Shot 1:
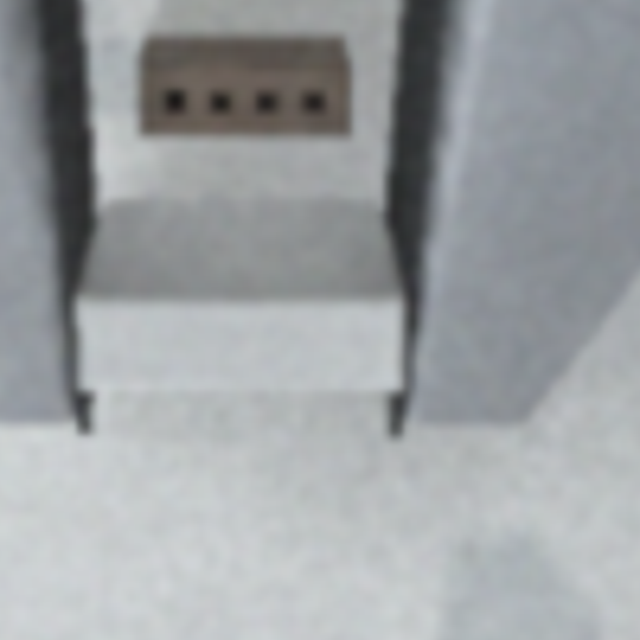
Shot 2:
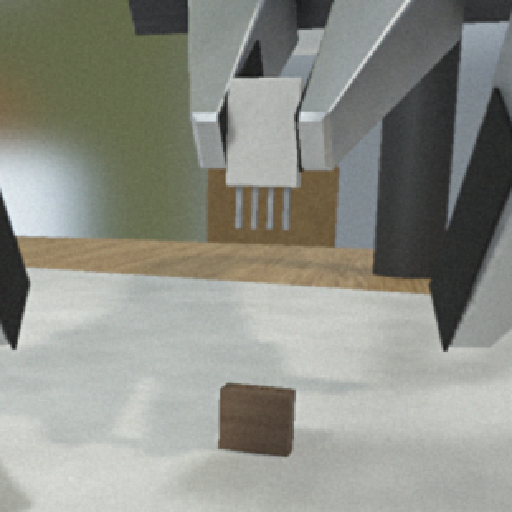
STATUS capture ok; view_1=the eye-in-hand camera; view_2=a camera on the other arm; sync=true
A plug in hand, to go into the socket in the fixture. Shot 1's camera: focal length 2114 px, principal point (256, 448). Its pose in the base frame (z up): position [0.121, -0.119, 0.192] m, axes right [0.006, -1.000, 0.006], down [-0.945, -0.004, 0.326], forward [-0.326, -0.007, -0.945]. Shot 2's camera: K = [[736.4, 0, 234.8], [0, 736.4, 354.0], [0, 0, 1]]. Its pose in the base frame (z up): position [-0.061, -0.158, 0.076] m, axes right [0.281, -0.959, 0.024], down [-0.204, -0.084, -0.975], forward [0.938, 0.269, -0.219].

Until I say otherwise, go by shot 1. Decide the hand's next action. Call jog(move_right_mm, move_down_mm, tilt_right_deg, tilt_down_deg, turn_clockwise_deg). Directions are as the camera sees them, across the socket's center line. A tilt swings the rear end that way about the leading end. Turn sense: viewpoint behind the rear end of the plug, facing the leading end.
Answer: jog(0.2, 0.0, 0, 0, 0)
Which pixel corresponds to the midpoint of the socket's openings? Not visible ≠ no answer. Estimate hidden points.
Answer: (244, 101)
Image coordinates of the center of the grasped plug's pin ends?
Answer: (241, 203)
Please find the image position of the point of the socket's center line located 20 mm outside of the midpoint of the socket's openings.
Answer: (244, 153)
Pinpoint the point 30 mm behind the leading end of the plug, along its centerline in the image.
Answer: (240, 343)
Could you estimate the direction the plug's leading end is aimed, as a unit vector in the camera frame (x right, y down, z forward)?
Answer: [-0.01, -0.33, 0.95]
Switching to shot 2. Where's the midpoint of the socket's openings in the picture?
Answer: (257, 388)
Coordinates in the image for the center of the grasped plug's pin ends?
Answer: (262, 228)
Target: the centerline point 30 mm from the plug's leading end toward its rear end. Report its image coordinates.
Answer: (266, 80)
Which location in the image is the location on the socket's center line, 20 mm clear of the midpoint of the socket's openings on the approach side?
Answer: (260, 300)
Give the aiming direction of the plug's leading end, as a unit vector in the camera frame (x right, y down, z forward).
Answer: [-0.02, 0.98, 0.22]
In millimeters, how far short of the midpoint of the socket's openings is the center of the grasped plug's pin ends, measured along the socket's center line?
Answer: 35.5 mm
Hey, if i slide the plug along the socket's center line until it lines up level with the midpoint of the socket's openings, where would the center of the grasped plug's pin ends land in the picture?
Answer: (256, 388)
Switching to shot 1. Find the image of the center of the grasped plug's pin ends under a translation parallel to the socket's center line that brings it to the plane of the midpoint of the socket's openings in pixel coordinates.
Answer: (241, 101)
